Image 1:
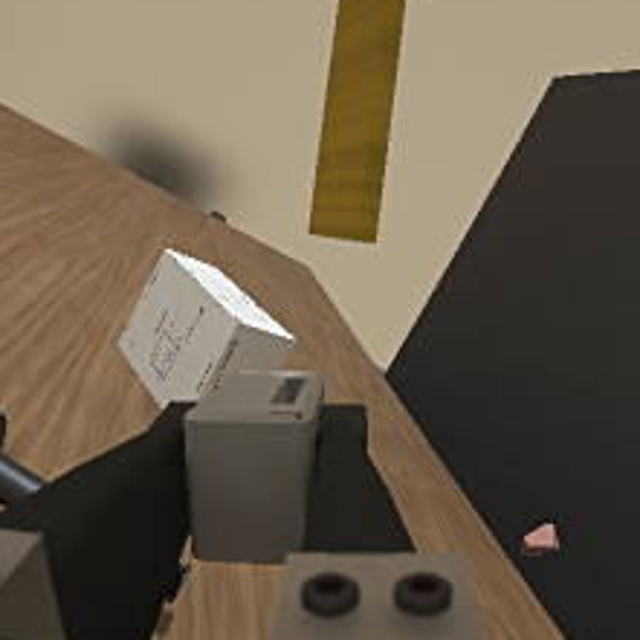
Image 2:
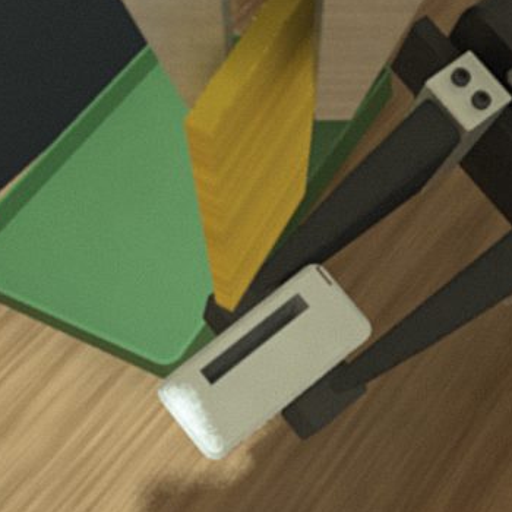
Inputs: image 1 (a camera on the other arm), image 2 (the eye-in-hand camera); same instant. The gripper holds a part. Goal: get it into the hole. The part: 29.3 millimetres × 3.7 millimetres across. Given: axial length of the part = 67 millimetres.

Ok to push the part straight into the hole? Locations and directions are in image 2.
Not yet. Swing the part's tail end 2° right and 7° down in the image, pivoting on its leading end. Roll it 21° clockwise, as seen from its tail end. Shift the part 13.7 mm down in the image. Then guide it straight in.
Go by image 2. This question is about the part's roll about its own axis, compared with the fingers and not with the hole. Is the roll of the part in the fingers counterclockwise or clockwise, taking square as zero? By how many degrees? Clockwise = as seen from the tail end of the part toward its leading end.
Clockwise, 30°
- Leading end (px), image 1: x=338, y=238
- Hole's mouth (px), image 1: x=289, y=389
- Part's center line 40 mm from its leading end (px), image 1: x=364, y=34
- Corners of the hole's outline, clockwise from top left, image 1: x=286, y=378, x=306, y=378, x=293, y=404, x=268, y=404
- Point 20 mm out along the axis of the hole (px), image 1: x=288, y=292
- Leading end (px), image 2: x=261, y=247
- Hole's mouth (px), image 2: x=255, y=338
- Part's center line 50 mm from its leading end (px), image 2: x=260, y=110
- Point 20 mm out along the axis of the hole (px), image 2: x=258, y=323
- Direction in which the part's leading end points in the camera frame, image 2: [-0.01, 0.29, 0.96]
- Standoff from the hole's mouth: 30.5 mm
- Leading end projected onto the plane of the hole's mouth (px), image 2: x=256, y=282
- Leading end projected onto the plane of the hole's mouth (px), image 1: x=338, y=398
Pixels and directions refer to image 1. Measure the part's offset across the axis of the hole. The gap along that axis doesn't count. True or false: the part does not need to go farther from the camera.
False
